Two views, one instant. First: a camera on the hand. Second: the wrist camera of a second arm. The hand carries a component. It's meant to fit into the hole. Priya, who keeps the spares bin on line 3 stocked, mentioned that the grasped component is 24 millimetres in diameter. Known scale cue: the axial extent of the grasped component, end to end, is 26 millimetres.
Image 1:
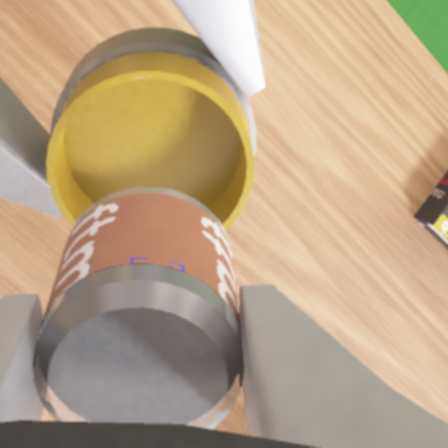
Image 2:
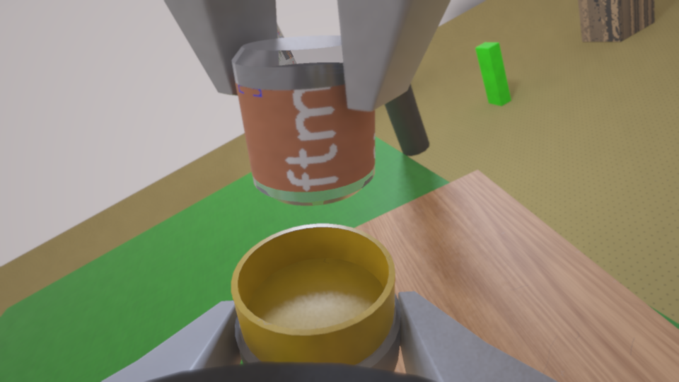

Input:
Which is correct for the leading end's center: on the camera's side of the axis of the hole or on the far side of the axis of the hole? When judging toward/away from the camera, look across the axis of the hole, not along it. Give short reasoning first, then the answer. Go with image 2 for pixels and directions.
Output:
Image 2: leading end at (315, 180), hole at (313, 268)
Image 1: leading end at (149, 254), hole at (151, 169)
Let g be the gap along the axis, d the offset away from image 2's camera, and s the offset to the right in image 2
s ≈ 2.2 mm
In image 2 it looks 17.3 mm out along the axis: 0.77 g + 0.64 d - 0.01 s = 17.3
In image 1 it looks 0.9 mm across the axis (right is positive): 0.72 d - 0.69 s = 0.9
Solving: g = 19.7 mm, d = 3.4 mm
Final answer: far side
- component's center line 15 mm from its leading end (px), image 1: (143, 320)
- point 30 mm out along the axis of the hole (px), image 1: (141, 271)
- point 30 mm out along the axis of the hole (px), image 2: (299, 139)
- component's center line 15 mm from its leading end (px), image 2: (308, 107)
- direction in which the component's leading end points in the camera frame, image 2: [0.05, 0.88, 0.48]
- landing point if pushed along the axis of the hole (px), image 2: (322, 258)
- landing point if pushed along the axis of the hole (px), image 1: (154, 190)
